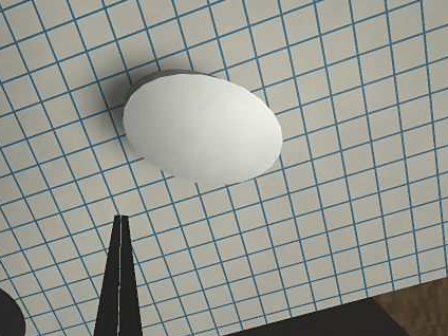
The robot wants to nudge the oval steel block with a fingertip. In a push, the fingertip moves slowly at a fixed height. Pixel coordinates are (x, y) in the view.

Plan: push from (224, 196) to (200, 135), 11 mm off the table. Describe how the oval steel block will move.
It slides along with almost no turn.
